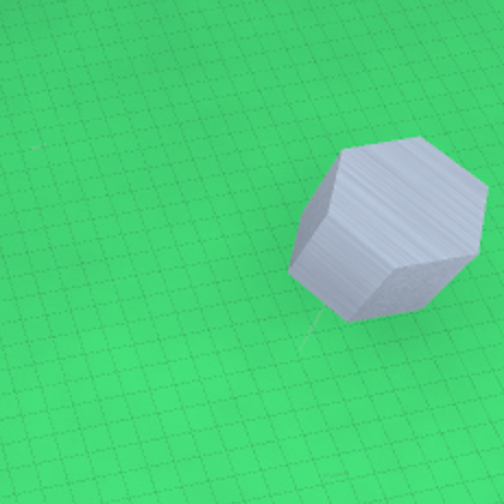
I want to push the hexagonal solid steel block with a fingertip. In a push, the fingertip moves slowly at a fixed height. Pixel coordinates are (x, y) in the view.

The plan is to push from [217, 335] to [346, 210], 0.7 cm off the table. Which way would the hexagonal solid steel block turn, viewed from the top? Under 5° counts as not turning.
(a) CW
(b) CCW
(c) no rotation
a
